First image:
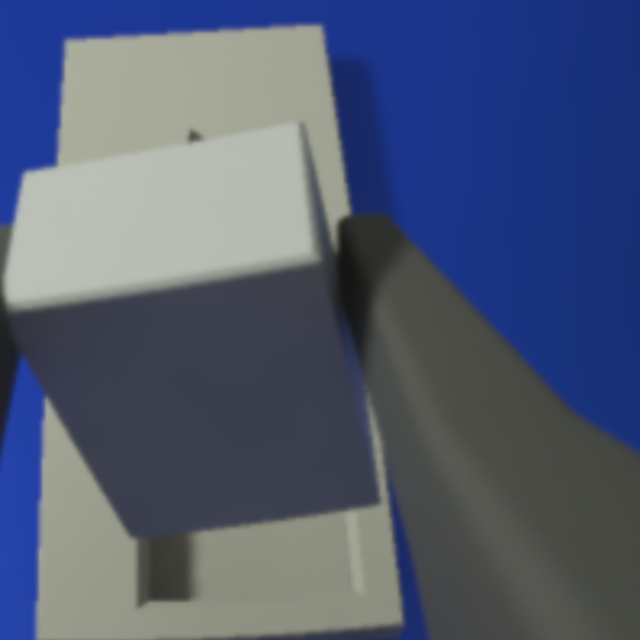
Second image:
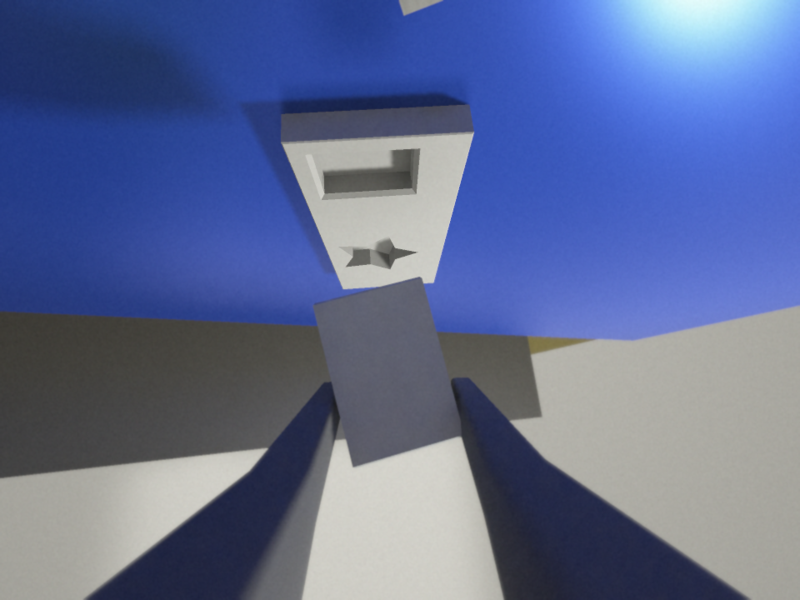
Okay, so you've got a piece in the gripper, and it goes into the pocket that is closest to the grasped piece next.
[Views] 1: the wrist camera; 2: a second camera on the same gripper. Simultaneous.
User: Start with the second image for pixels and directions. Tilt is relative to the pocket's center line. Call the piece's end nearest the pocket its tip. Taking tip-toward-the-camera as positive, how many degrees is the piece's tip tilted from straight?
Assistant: 12 degrees
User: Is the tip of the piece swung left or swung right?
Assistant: It's swung left.
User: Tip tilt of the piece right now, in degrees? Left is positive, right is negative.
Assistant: +11°
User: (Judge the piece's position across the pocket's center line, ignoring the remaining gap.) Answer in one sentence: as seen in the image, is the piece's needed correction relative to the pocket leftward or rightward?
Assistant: Its needed correction is rightward.
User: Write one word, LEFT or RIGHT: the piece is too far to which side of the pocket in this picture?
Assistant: LEFT
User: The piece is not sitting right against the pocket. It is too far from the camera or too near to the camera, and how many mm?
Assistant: Too near to the camera, by 4.4 mm.
